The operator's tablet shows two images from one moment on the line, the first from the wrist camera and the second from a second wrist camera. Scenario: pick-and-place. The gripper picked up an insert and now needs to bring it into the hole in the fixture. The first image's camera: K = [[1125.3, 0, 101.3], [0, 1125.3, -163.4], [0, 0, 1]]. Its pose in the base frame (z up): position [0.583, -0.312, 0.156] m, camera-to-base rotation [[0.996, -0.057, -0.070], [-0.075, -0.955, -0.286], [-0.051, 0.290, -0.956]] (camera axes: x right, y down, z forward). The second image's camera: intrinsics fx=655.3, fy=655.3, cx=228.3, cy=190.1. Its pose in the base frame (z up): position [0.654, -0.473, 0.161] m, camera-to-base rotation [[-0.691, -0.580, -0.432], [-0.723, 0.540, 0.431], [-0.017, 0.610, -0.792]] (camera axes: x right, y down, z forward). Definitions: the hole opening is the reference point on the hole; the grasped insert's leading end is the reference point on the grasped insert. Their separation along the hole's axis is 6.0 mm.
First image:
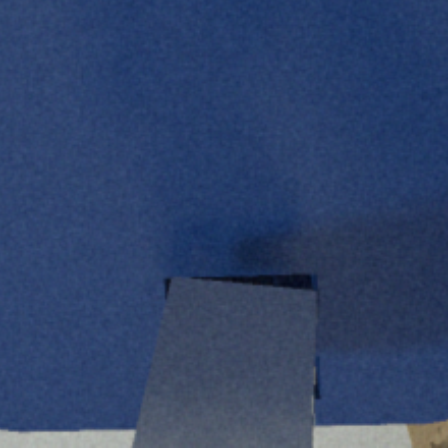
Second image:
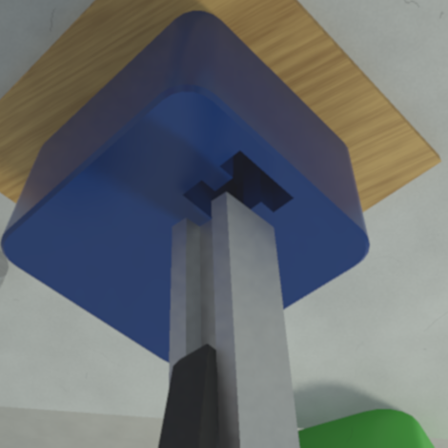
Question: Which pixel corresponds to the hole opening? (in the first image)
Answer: (243, 339)
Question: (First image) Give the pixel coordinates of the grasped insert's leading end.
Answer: (243, 342)
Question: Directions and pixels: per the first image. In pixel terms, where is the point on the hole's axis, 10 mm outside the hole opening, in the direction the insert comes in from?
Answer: (249, 403)
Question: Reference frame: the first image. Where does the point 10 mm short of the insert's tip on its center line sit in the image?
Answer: (235, 405)
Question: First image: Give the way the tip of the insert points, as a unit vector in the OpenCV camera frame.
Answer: [0.20, -0.24, 0.95]
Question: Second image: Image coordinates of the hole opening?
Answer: (238, 196)
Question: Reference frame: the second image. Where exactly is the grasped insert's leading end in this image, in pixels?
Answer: (223, 225)
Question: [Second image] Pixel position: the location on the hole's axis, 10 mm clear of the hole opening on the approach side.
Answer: (237, 225)
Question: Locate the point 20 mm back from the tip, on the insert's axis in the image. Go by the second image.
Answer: (226, 299)
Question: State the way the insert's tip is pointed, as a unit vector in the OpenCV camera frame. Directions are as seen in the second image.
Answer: [-0.04, -0.72, 0.69]
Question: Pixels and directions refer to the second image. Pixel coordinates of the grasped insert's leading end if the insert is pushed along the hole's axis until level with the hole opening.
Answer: (223, 208)
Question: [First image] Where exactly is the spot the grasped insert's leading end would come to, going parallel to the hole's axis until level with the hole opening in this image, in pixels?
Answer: (240, 306)
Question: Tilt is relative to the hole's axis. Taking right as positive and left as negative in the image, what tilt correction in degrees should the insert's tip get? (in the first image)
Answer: -8°
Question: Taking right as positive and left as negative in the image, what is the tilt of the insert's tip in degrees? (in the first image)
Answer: 8°
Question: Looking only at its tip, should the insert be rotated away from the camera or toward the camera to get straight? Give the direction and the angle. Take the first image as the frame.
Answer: Toward the camera, 4°
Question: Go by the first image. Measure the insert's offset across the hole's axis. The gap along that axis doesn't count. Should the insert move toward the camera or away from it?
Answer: away
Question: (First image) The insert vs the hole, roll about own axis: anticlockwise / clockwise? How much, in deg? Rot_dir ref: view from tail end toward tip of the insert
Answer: 2° clockwise
